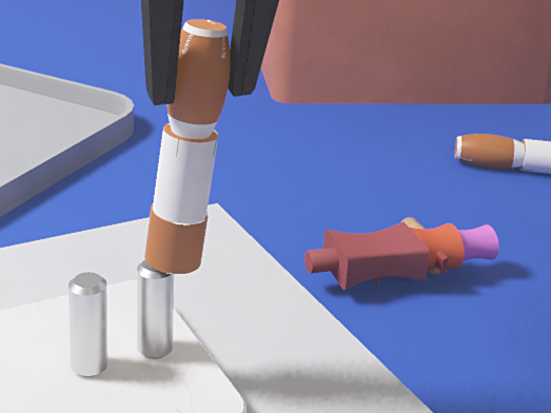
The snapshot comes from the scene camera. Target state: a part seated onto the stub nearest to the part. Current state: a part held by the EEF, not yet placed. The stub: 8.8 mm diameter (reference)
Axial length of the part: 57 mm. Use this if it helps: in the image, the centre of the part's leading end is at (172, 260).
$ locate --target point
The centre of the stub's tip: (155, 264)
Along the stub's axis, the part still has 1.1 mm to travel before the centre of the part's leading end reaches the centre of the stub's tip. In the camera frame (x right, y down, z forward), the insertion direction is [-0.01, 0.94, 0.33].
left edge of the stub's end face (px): (141, 264)
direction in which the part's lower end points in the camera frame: [-0.12, 0.95, 0.29]
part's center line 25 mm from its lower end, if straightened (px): (174, 163)
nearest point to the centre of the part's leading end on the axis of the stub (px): (155, 260)
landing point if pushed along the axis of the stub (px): (172, 264)

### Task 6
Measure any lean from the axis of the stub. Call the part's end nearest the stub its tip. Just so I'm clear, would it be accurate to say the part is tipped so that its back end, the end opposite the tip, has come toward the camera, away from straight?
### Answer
No

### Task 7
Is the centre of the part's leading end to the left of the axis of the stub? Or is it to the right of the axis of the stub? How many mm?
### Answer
4.0 mm right

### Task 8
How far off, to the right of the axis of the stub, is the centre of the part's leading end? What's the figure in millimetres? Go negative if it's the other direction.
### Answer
4.0

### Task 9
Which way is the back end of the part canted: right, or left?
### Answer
It's canted right.
